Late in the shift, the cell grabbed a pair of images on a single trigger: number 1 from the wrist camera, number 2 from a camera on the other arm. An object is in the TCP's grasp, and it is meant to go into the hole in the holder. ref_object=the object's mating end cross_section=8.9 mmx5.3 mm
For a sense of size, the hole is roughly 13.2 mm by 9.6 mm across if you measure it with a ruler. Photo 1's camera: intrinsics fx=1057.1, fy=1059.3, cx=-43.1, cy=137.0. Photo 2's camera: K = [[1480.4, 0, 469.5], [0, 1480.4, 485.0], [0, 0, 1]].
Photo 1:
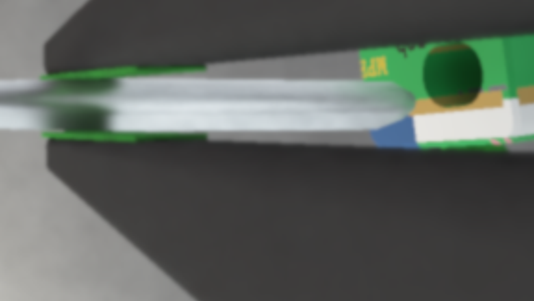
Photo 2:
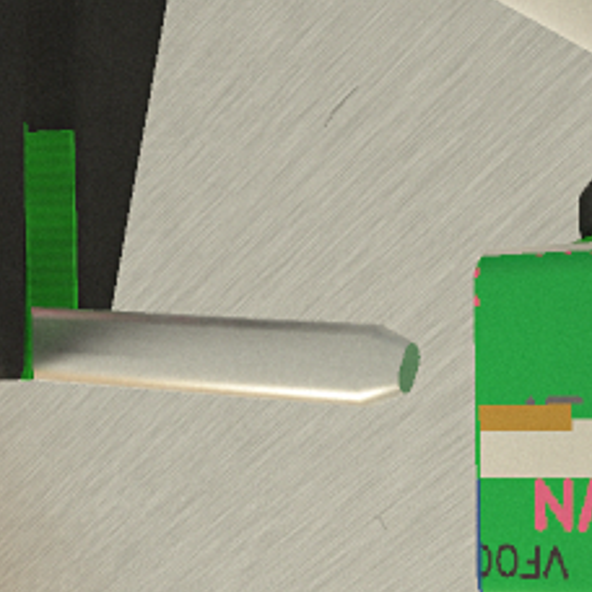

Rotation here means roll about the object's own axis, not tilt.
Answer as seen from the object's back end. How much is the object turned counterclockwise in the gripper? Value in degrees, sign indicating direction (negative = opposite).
+28
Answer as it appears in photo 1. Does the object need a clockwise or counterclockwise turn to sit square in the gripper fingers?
clockwise
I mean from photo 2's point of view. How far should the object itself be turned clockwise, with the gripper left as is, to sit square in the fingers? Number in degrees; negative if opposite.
-28
